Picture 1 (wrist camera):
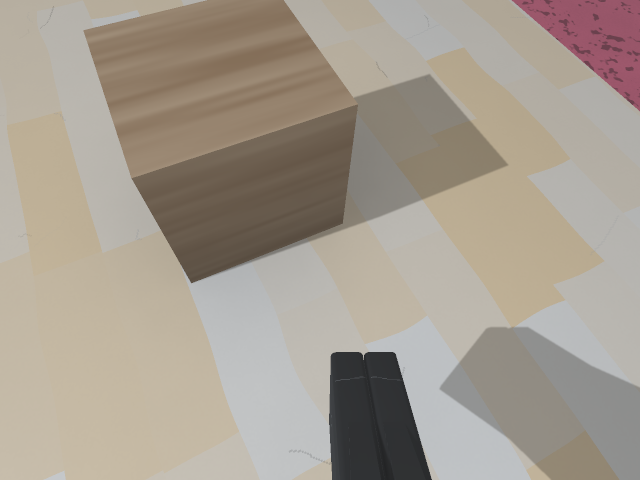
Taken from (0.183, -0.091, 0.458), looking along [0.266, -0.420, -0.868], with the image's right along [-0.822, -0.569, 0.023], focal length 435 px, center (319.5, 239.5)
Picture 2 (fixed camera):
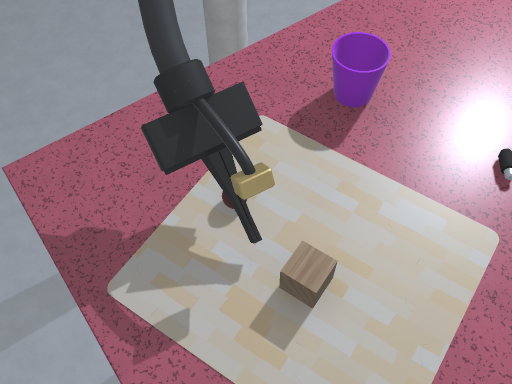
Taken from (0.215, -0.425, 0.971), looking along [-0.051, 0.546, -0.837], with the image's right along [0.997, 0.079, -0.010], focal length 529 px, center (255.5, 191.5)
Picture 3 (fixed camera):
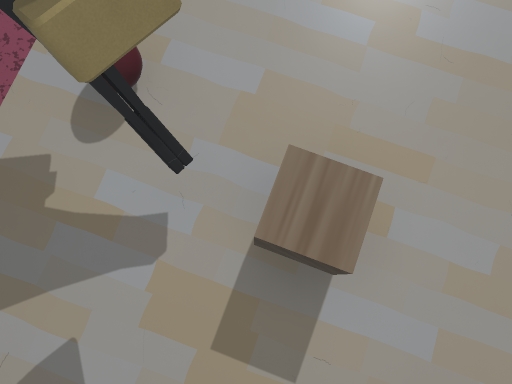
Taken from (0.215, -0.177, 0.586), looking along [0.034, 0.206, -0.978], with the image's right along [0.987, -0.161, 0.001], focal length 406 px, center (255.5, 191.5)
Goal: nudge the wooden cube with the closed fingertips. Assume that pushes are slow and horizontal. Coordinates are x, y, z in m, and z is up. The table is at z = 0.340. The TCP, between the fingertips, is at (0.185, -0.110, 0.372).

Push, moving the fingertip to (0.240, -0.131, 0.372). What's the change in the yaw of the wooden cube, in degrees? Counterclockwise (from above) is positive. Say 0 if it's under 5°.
-13
